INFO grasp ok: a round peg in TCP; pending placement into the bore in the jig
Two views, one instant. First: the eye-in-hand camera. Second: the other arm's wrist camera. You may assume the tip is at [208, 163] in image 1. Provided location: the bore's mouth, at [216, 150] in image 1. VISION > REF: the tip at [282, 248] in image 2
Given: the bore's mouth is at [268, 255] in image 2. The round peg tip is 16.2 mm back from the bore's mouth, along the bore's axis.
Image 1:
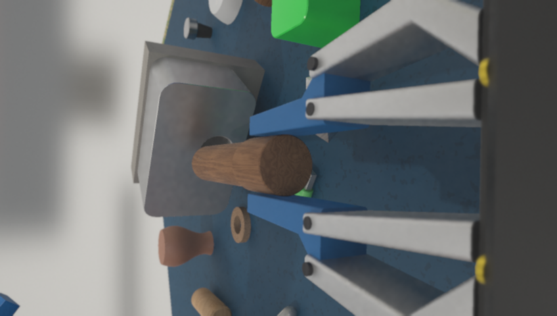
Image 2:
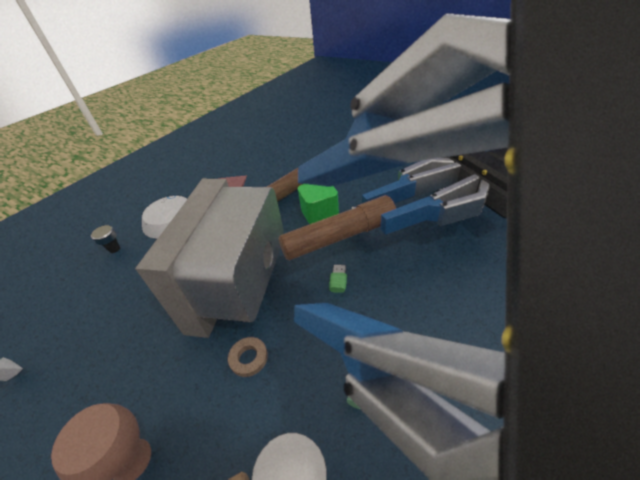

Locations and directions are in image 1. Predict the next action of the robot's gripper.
Swing the round peg's rear end 17 degrees left and 30 degrees farther from the camera, pivoting on its tip. Move the round peg 9.6 mm right and 5.0 mm farther from the camera. Then push it straight in.
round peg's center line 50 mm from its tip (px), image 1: [233, 164]
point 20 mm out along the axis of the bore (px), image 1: [223, 165]
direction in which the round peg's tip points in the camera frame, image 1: [-0.47, 0.00, 0.88]
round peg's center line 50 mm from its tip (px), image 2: [331, 230]
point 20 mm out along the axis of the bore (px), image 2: [288, 256]
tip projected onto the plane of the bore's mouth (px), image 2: [265, 247]
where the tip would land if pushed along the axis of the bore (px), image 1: [202, 151]
